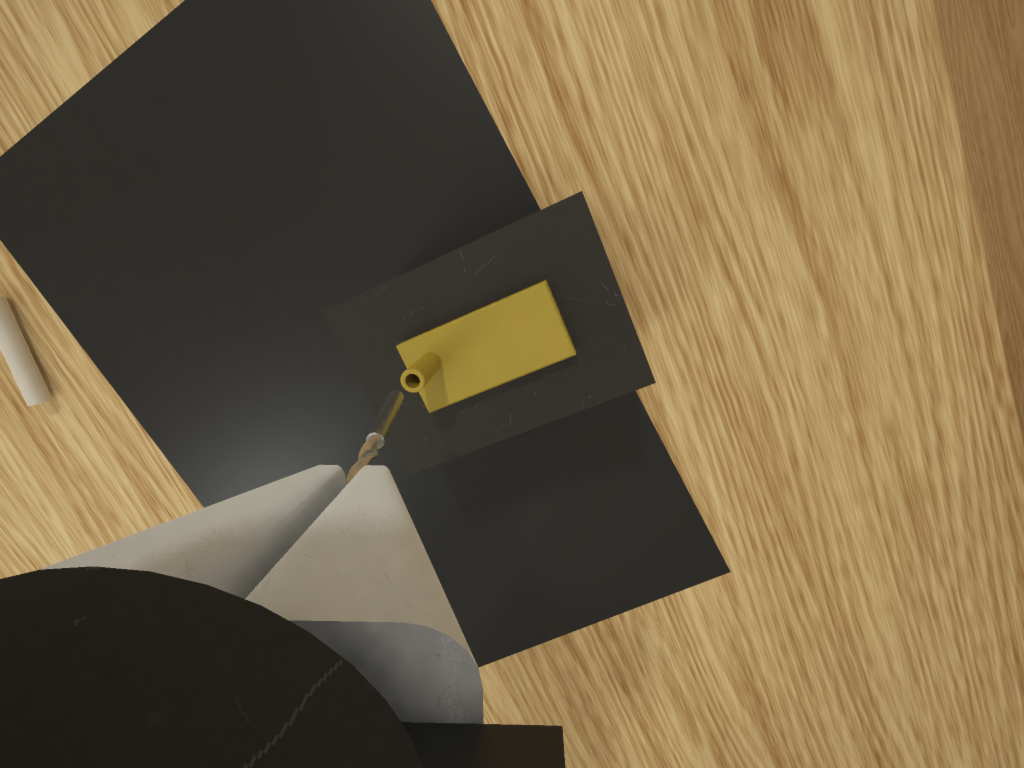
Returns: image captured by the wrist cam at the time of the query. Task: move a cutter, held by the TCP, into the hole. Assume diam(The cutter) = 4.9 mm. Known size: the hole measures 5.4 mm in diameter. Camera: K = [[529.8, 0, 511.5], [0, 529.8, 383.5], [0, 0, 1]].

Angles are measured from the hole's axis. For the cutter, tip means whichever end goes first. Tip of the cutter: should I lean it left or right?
Right.

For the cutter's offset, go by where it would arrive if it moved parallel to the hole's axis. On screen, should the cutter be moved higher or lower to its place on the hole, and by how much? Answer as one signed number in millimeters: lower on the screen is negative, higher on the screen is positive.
-1 mm

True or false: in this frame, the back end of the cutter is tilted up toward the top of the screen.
False

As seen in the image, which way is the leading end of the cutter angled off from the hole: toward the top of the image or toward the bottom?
top
